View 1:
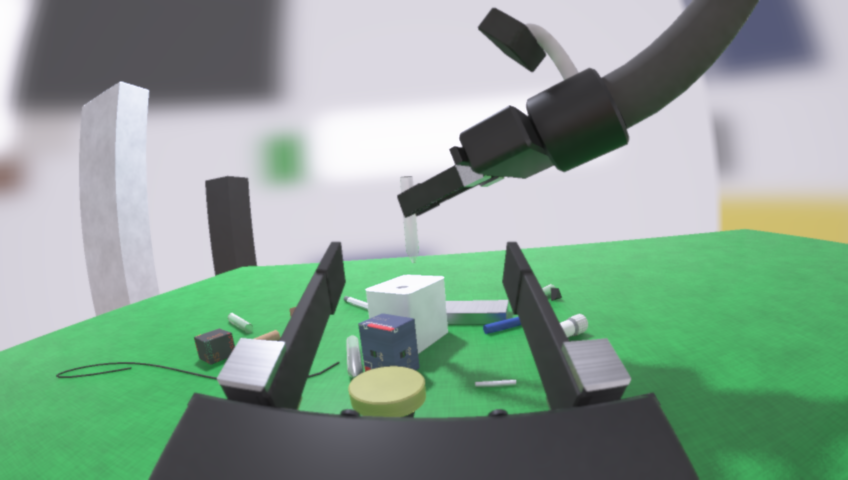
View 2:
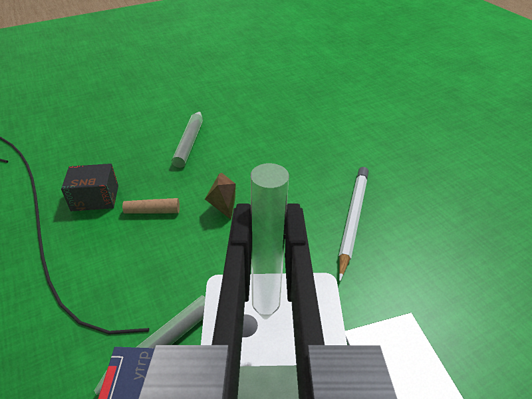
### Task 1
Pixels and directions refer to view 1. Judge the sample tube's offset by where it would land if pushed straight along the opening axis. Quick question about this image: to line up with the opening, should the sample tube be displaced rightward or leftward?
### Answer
It should be displaced leftward.
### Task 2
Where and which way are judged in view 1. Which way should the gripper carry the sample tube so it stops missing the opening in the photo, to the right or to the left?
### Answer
It should carry it to the left.
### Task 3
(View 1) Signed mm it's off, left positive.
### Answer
-13.2 mm
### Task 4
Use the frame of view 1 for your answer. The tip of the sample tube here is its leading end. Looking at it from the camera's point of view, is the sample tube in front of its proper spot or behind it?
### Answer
behind
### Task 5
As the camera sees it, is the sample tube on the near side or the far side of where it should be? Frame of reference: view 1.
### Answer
the far side
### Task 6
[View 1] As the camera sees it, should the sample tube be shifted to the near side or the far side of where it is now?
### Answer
the near side
